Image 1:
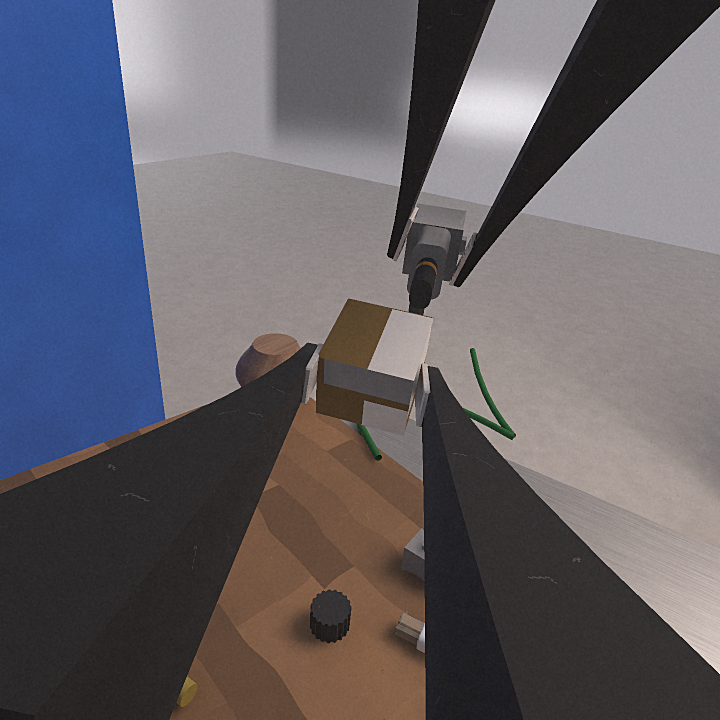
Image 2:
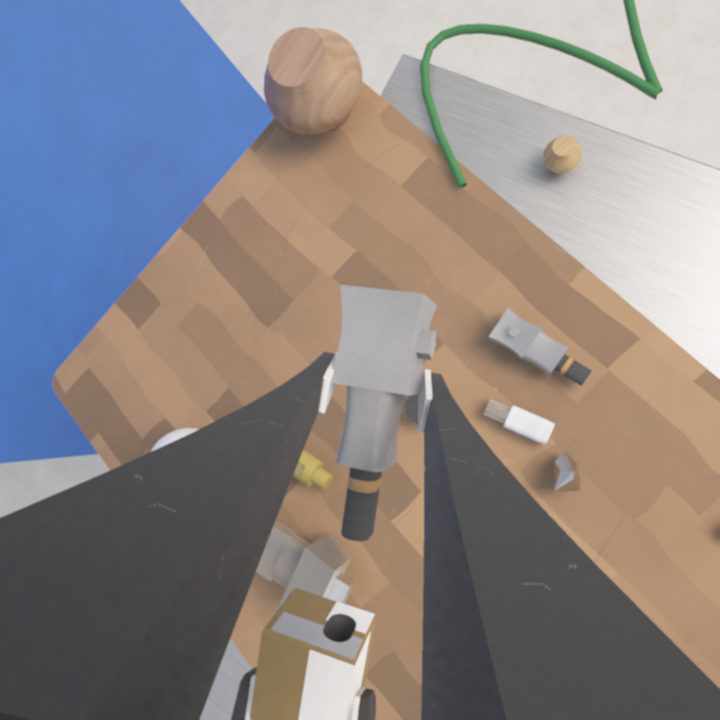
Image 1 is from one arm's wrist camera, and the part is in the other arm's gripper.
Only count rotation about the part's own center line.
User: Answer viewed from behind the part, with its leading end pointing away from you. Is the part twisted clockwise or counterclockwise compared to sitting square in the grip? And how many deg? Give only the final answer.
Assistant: Clockwise, 14 degrees
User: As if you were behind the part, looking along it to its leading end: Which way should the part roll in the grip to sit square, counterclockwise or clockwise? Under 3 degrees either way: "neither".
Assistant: Counterclockwise
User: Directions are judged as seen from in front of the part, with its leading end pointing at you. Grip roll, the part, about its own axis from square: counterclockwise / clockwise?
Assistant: Counterclockwise
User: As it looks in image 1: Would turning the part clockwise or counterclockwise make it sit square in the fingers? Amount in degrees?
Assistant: Clockwise, 14 degrees
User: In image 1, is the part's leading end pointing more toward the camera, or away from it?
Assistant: Toward
